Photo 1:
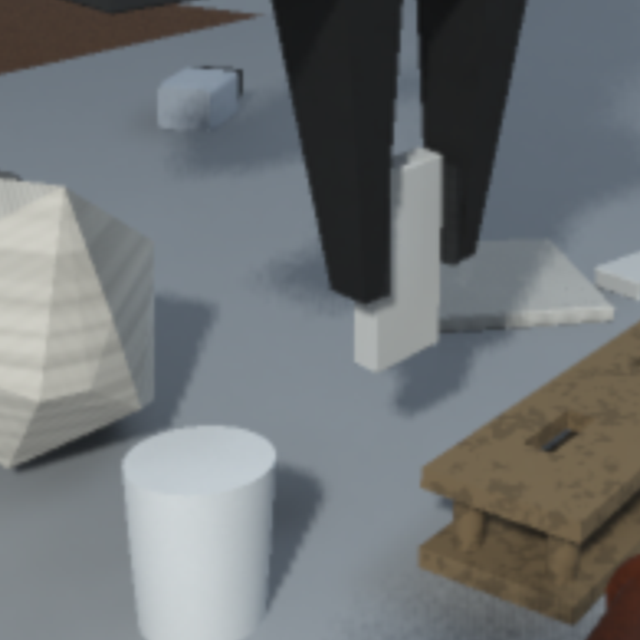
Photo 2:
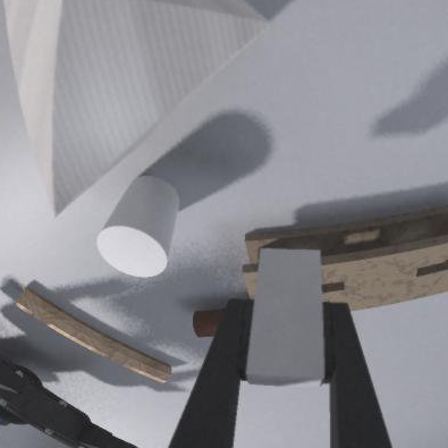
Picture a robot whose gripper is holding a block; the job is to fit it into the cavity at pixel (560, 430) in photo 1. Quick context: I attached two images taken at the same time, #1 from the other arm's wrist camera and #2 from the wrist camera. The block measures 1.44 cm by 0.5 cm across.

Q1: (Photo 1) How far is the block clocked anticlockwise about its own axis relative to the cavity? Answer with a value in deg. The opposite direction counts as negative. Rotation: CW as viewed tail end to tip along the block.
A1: -7

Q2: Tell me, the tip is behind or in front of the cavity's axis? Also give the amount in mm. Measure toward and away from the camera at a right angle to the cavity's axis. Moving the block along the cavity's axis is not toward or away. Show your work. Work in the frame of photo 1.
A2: Photo 1: tip at (397, 354), cavity at (560, 430)
Photo 2: tip at (290, 254), cavity at (321, 287)
Let g be the gap along the axis, d the offset away from photo 1's camera, and s the offset to the right in photo 1
s ≈ -27.3 mm
In photo 1 it looks 10.7 mm out along the axis: 0.89 g + 0.45 d + 0.03 s = 10.7
In photo 2 it looks -6.5 mm across the axis (right is positive): 0.87 d + 0.49 s = -6.5
Solving: g = 8.9 mm, d = 7.9 mm
Answer: behind, 7.9 mm

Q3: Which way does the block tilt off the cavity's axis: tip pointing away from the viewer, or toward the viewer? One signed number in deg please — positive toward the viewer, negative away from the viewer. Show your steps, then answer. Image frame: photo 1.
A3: If it were straight, the block would be seen about 66° from end-on
It's seen about 61° from end-on
Its tail end leans 66 - 61 = 5° toward the viewer, so its tip points away from the viewer
Answer: -5
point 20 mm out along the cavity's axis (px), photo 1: (568, 316)
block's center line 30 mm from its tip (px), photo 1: (398, 184)
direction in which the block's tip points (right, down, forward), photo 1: [-0.08, 0.93, 0.37]
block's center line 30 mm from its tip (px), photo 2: (285, 365)
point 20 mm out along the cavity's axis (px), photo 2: (329, 341)
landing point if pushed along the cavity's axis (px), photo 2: (288, 230)
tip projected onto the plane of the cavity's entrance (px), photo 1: (395, 403)

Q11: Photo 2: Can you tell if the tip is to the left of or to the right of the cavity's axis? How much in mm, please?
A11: left, 7.6 mm

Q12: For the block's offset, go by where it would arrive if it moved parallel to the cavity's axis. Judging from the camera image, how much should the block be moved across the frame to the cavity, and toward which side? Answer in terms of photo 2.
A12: 7.6 mm toward the right

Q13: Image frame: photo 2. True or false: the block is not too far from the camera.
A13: True

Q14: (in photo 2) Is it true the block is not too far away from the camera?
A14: Yes
